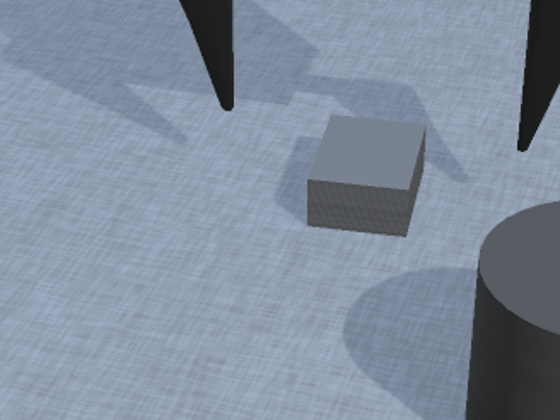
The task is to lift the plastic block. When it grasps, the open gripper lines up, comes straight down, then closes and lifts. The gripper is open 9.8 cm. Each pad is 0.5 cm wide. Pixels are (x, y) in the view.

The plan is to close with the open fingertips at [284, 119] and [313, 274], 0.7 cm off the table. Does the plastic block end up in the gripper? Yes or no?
No
